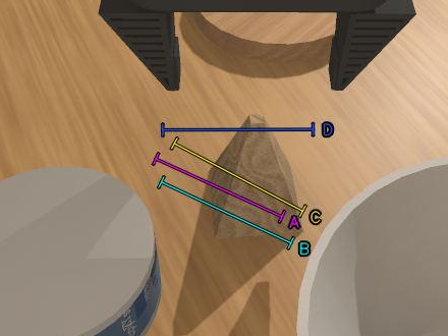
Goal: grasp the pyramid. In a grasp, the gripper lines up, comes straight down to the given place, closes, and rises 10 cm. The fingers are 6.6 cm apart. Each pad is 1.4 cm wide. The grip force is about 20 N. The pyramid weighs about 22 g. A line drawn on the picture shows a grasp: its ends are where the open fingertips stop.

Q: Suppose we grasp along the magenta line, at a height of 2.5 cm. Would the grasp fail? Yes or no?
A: Yes
